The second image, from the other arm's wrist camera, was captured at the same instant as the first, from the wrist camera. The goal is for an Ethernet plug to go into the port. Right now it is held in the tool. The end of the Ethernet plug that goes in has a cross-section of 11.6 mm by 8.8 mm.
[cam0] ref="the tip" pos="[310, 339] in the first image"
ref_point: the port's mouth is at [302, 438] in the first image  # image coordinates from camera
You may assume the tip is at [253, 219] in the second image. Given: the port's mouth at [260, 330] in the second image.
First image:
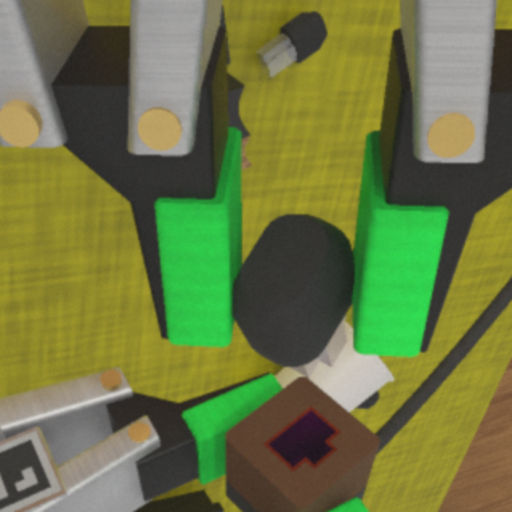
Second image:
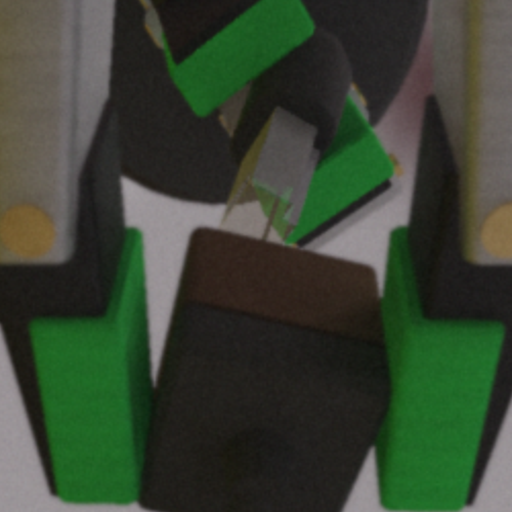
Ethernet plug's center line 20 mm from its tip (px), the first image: [296, 295]
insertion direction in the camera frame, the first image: [0.01, 0.61, 0.79]
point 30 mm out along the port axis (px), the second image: [263, 217]
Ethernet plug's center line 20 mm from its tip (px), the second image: [288, 119]
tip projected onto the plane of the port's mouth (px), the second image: [249, 327]
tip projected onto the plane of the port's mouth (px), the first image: [297, 433]
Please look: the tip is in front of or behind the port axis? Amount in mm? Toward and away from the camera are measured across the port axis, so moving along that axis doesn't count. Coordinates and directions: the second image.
in front, 0.4 mm
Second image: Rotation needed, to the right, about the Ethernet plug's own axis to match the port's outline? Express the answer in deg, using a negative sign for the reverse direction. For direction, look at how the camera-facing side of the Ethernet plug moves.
-13
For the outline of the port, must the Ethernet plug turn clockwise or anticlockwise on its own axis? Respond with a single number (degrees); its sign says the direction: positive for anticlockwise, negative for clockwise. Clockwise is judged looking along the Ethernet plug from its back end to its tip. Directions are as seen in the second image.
-13
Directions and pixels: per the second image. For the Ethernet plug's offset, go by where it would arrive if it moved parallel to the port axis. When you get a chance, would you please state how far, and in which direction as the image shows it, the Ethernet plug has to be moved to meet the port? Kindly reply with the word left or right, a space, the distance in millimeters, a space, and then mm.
right 1.4 mm
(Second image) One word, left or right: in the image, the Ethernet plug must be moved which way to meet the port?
right
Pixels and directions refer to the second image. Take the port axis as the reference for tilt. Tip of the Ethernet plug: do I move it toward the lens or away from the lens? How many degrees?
Toward the lens, 21°
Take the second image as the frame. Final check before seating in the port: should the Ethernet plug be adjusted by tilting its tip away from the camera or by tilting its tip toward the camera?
It should be adjusted by tilting its tip 21° toward the camera.
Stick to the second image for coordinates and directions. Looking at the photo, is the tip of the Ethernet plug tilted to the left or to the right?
To the left.
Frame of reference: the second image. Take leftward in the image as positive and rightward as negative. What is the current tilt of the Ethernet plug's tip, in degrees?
13°
